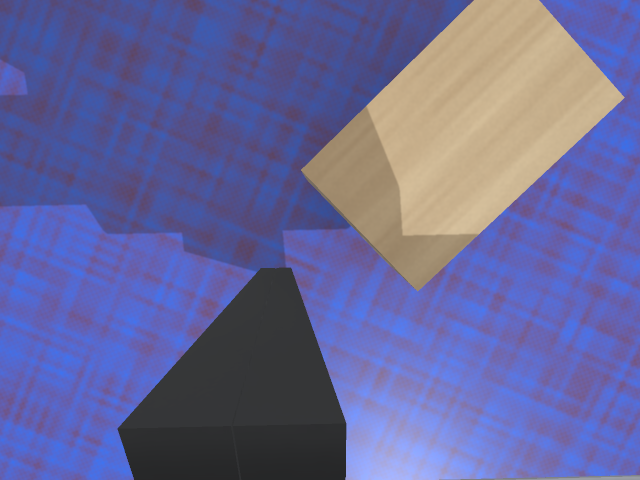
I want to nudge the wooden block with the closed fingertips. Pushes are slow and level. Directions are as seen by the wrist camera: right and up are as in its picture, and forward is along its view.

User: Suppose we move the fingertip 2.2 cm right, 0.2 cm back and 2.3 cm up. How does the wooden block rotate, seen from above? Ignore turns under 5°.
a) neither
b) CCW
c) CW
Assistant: a
